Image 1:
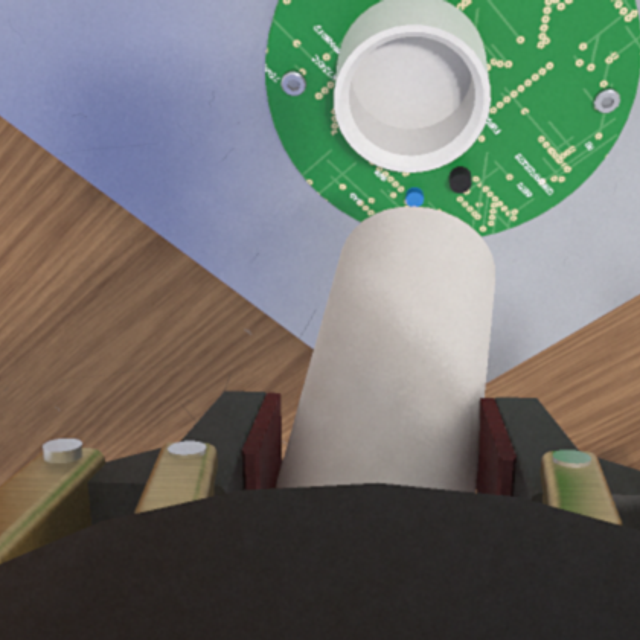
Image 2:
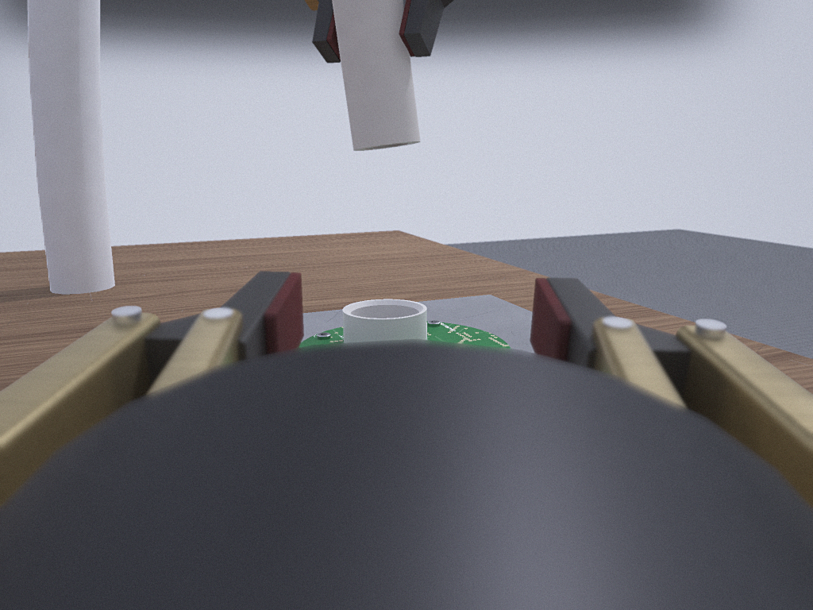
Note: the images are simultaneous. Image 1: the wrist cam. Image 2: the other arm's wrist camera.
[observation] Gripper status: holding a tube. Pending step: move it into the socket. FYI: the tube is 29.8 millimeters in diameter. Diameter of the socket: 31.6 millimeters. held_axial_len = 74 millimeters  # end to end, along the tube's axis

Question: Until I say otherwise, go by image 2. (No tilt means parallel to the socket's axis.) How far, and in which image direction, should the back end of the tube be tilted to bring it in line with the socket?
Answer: 7° to the right

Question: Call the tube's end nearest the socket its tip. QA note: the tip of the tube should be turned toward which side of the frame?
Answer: Left

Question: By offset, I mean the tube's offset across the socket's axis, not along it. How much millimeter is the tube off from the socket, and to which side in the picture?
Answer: 2.3 mm to the right

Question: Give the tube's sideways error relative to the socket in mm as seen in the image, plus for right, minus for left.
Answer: +2.3 mm

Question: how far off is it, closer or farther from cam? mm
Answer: farther, 4.7 mm

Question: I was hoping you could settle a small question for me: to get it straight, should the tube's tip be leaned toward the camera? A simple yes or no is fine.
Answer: No

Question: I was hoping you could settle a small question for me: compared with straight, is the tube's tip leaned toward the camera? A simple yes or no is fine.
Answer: Yes
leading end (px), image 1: (416, 273)
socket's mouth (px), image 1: (411, 103)
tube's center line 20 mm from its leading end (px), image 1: (403, 345)
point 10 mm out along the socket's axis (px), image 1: (412, 124)
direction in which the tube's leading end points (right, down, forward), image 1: [0.15, -0.76, 0.64]
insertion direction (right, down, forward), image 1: [0.03, -0.76, 0.65]
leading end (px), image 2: (387, 146)
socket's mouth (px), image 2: (384, 308)
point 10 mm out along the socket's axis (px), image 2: (384, 287)
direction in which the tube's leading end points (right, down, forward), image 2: [0.13, 0.97, 0.19]
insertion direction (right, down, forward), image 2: [0.01, 0.97, 0.24]
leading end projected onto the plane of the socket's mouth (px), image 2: (389, 306)
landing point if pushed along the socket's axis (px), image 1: (413, 83)
